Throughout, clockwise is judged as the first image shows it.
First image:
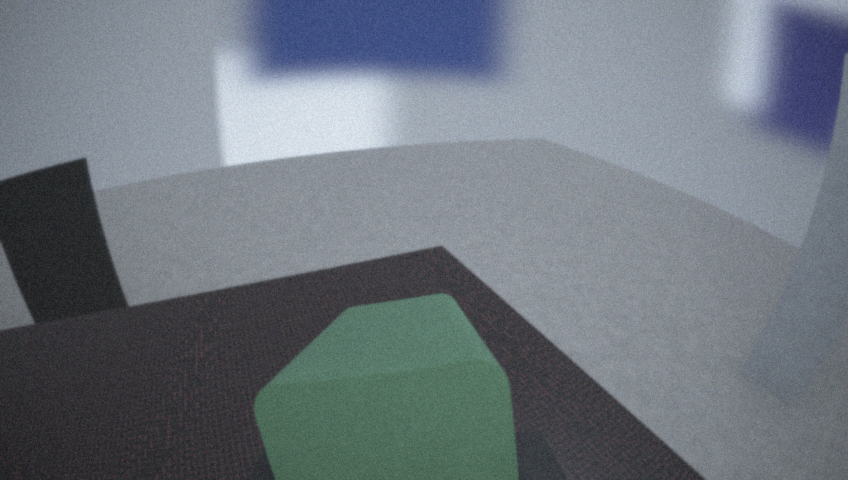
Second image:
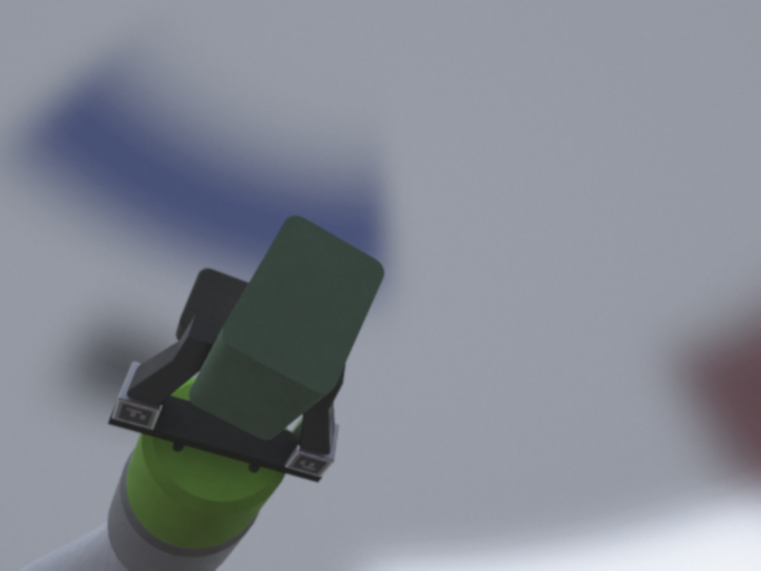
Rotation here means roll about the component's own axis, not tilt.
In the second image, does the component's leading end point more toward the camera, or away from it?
Toward

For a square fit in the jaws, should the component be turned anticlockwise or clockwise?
Clockwise

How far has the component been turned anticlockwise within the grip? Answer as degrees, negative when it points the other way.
+11
